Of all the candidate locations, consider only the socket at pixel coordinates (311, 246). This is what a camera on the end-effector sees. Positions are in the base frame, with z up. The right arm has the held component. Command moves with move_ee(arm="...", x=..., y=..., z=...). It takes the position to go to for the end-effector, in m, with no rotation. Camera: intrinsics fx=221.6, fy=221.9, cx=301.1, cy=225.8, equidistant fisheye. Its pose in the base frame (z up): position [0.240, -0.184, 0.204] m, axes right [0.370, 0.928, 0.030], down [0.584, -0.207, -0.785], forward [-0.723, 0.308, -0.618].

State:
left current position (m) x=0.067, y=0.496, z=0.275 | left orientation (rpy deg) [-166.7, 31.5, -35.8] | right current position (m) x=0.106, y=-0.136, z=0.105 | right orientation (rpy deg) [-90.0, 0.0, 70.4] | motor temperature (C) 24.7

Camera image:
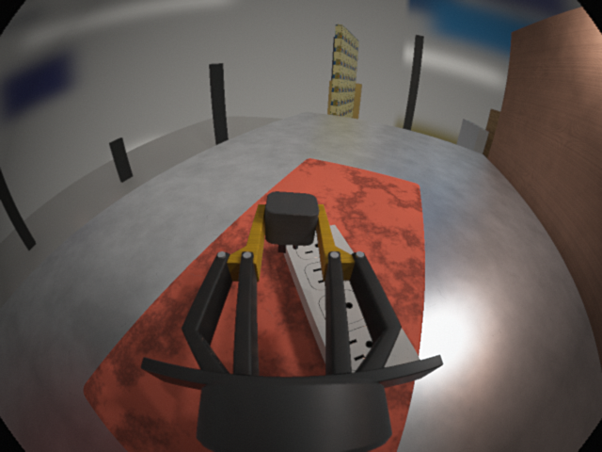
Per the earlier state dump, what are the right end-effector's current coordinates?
x=0.106, y=-0.136, z=0.105
